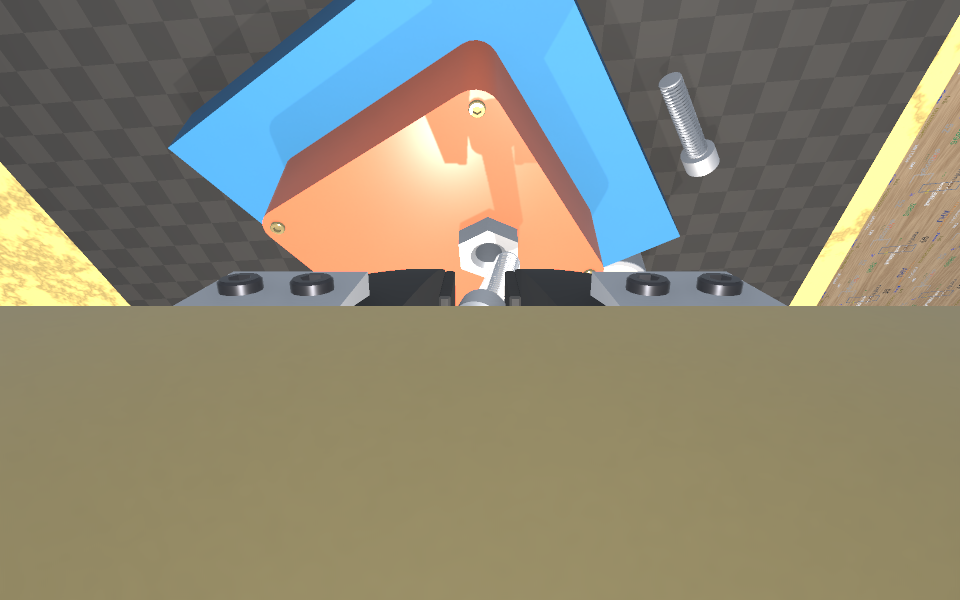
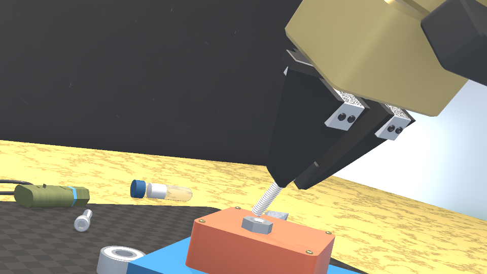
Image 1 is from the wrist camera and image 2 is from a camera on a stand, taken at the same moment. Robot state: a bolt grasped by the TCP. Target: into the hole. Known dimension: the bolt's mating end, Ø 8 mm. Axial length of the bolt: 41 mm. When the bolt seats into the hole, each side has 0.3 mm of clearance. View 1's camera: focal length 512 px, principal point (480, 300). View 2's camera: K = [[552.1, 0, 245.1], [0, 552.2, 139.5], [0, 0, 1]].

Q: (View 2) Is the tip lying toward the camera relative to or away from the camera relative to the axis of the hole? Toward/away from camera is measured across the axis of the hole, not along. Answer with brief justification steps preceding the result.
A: View 2: tip at (255, 213), hole at (258, 220)
View 1: tip at (507, 263), hole at (488, 256)
Let g be the gap along the axis, d the offset away from view 2's camera, and s the offset to the right in view 2
s ≈ -2.8 mm
In view 2 it looks 4.1 mm out along the axis: 0.98 g + 0.2 d = 4.1
In view 1 it looks 5.8 mm across the axis (right is positive): -0.71 d - 0.71 s = 5.8
Solving: g = 5.3 mm, d = -5.4 mm
=> Toward
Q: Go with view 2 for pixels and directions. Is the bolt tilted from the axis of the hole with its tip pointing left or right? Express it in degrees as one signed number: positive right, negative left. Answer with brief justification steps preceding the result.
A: Tip at (255, 213)
20 mm back along its center line: (274, 190)
If it were straight, that would be at (262, 183)
The difference has a component of 13.1 px right
At about 1.53 px/mm, that's 13.1 / 1.53 = 8.6 mm
Its back end leans asin(8.6 / 20) = 25° that way, so its tip points left
=> -25
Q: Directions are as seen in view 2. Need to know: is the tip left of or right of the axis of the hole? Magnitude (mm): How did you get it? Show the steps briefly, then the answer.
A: Tip at (255, 213), hole at (258, 220)
Gap along the axis ≈ 5.3 mm
Pushed straight in, it lands at (253, 221)
Its miss has a component of 4.2 px left
Scale that way ≈ 1.51 px/mm
Offset = 4.2 / 1.51 = 2.8 mm
=> Left, 2.8 mm
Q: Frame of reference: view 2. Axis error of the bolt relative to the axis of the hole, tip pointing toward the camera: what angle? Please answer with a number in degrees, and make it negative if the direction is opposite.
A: -7
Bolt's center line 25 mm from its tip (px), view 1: (490, 297)
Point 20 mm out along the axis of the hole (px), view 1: (489, 304)
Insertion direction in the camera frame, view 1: [0.00, -0.75, 0.66]
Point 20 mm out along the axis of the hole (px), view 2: (264, 191)
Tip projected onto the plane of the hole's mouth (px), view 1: (507, 251)
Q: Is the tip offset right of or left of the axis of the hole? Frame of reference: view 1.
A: Right
